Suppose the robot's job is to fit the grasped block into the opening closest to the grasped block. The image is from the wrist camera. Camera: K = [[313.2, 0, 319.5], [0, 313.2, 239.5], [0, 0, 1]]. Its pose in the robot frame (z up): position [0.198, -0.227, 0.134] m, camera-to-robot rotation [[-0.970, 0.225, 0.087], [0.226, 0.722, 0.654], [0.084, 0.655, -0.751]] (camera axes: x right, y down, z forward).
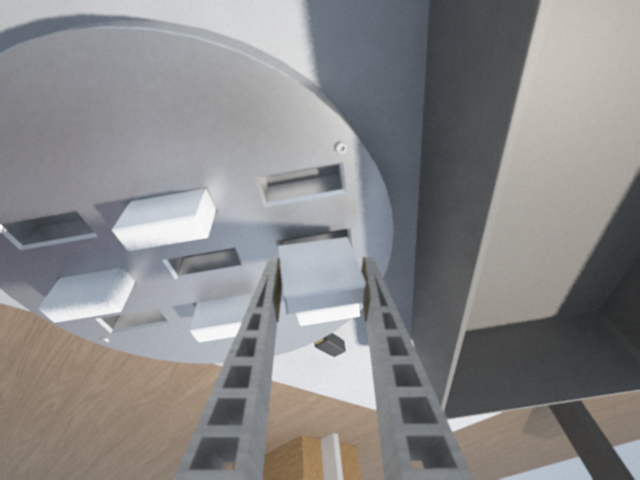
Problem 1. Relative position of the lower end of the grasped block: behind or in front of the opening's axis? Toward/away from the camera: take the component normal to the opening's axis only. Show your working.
Leading end at [313, 249], opening at [315, 245]
Gap along the axis ≈ 4.8 mm
Pushed straight in, it lands at [312, 242]
Its miss has a component of 2.8 px toward the viewer
Scale that way ≈ 1.48 px/mm
Offset = 2.8 / 1.48 = 1.9 mm
Final answer: in front

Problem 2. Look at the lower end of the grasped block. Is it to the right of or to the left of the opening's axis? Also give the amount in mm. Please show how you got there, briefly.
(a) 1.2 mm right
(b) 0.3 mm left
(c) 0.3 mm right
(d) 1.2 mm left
Leading end at [313, 249], opening at [315, 245]
Gap along the axis ≈ 4.8 mm
Pushed straight in, it lands at [312, 242]
Its miss has a component of 2.3 px to the left
Scale that way ≈ 1.99 px/mm
Offset = 2.3 / 1.99 = 1.2 mm
Final answer: d

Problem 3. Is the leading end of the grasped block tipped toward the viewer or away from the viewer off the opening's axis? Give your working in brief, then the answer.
If it were straight, the grasped block would be seen about 43° from end-on
It's seen about 41° from end-on
Its rear end leans 43 - 41 = 2° toward the viewer, so its leading end points away from the viewer
Final answer: away

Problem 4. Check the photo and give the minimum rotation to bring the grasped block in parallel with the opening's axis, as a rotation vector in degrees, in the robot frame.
[-1, 6, 0]

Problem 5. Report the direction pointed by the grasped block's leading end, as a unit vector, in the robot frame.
[0.10, 0.02, -0.99]

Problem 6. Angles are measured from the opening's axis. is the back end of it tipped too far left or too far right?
right

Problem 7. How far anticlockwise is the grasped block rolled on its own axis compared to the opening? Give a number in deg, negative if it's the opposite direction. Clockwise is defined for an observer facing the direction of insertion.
-8

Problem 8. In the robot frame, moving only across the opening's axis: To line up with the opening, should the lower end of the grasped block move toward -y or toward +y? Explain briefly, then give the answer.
Move to the right ≈ 1.2 mm, along [-0.99, 0.16, 0.00]
Move away from the viewer ≈ 1.9 mm, along [0.16, 0.99, 0.00]
y: 1.2 × 0.16 + 1.9 × 0.99 = 2.1 mm
Final answer: +y

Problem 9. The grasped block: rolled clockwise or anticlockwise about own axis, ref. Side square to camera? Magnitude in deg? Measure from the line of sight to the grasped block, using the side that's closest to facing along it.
9 degrees clockwise

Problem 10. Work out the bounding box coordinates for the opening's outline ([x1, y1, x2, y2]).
[278, 230, 350, 259]

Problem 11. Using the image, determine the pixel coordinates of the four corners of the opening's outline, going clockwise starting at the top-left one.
[278, 242], [347, 230], [350, 248], [284, 259]

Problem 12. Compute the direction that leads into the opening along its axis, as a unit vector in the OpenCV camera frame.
[-0.08, -0.65, 0.75]

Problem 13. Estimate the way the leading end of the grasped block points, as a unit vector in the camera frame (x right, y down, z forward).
[-0.18, -0.62, 0.77]

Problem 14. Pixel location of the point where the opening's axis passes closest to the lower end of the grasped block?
[315, 252]

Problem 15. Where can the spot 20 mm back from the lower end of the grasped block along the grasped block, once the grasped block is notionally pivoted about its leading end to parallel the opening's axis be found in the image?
[316, 280]
